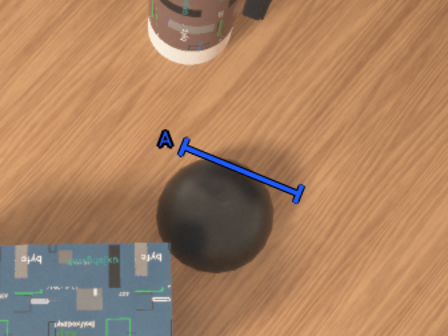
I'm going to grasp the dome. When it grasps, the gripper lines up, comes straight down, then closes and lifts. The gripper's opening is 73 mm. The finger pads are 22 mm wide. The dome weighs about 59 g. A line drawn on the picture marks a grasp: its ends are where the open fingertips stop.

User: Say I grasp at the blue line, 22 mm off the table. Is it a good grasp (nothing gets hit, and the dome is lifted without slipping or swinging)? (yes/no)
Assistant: no
